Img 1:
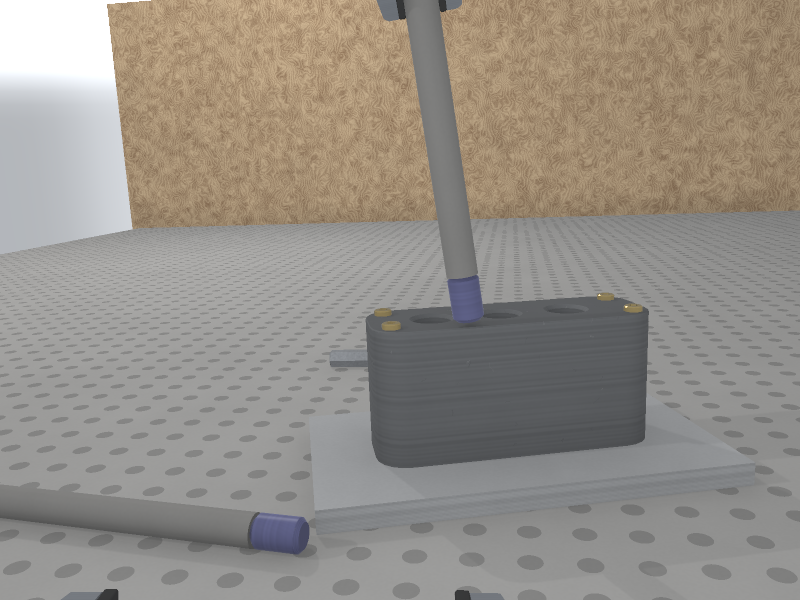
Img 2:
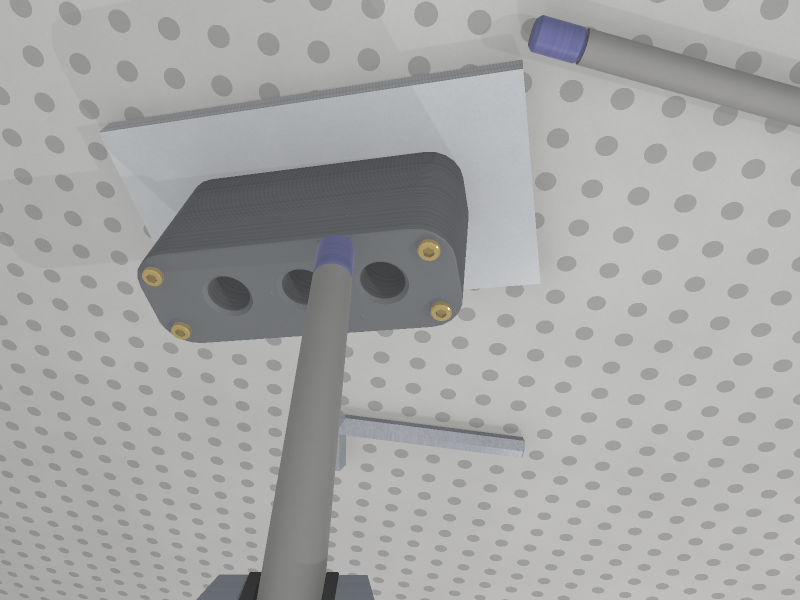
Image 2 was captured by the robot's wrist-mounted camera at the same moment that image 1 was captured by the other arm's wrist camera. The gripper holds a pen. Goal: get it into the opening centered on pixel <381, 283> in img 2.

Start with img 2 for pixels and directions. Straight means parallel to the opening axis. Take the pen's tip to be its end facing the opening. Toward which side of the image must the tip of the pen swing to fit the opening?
Right

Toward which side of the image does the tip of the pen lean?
Left

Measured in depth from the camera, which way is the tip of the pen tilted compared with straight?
Away from the camera

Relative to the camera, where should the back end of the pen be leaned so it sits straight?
Away from the camera

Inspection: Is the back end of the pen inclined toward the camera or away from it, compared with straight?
The back end is inclined 3° toward the camera.

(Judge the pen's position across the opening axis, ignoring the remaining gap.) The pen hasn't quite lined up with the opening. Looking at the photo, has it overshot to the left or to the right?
It has overshot to the left.

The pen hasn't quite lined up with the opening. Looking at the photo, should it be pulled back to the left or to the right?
It should be pulled back to the right.

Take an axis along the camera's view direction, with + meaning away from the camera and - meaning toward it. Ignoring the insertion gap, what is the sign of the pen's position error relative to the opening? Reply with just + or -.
-

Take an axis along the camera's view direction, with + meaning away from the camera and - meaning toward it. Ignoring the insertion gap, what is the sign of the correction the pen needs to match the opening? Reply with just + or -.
+
